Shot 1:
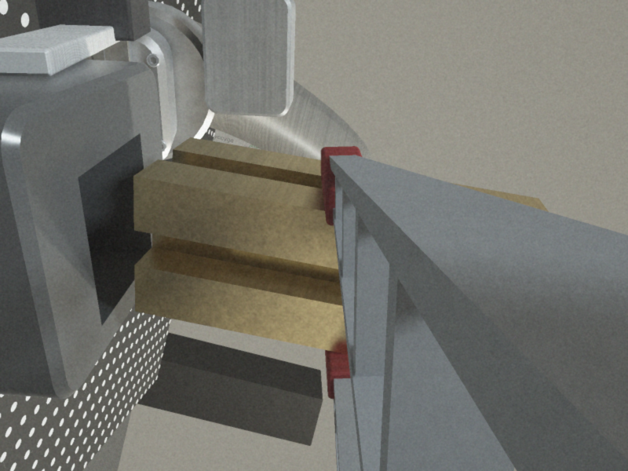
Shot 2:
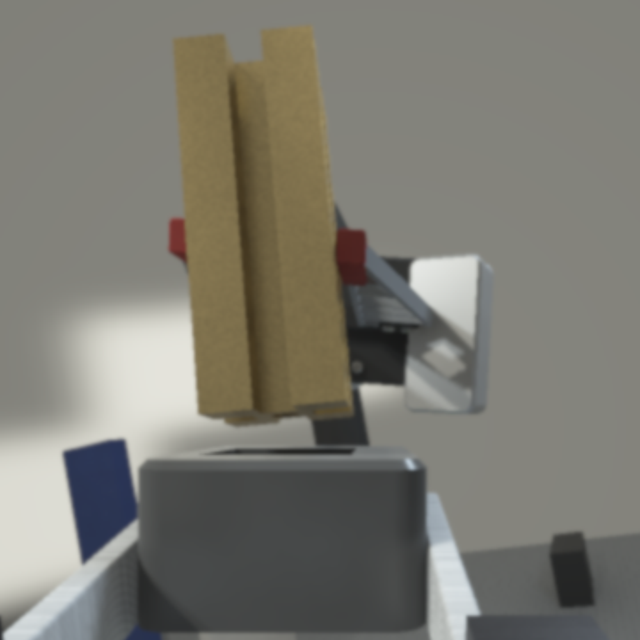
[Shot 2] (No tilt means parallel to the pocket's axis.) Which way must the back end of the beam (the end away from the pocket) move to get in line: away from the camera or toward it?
Toward it
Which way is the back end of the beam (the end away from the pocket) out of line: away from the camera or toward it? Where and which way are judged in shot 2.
Away from the camera
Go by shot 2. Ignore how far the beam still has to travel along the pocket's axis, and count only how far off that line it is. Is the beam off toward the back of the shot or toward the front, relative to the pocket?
Toward the front
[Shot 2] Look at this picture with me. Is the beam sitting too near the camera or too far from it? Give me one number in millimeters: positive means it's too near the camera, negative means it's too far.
+3.2 mm
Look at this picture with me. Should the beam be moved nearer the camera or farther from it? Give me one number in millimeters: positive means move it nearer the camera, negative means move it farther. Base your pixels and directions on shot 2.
-3.2 mm
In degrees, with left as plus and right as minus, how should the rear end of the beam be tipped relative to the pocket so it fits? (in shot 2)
-5°
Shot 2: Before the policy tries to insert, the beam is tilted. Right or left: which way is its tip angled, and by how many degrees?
Right, 5 degrees
